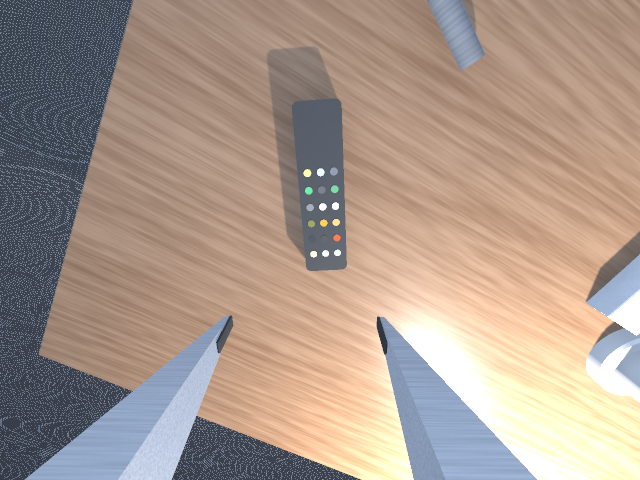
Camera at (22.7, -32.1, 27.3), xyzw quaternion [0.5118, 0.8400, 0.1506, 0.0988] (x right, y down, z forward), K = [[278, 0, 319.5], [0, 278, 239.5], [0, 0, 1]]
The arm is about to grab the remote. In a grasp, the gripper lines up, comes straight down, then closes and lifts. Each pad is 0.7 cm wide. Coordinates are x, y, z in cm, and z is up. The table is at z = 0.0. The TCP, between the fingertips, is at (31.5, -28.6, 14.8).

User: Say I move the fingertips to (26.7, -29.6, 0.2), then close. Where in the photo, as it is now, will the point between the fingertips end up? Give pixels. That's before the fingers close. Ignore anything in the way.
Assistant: (326, 186)

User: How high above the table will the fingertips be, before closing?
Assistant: 0.2 cm

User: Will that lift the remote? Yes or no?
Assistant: Yes
